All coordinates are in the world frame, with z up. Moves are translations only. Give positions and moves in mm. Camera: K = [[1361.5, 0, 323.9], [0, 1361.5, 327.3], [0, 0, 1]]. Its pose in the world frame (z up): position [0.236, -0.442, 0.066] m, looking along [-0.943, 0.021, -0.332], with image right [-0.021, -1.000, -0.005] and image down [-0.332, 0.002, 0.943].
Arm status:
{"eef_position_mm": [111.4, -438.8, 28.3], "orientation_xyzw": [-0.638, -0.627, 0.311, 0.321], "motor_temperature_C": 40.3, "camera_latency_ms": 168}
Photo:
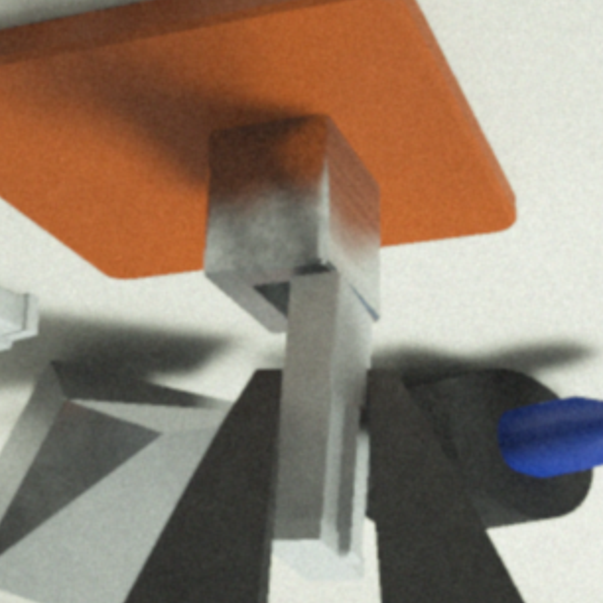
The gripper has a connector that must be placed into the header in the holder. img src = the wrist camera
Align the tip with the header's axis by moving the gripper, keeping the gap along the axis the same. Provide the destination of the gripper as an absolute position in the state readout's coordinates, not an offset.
[108.0, -435.0, 28.3]
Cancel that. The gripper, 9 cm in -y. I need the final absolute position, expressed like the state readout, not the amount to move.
[111.4, -528.8, 28.3]
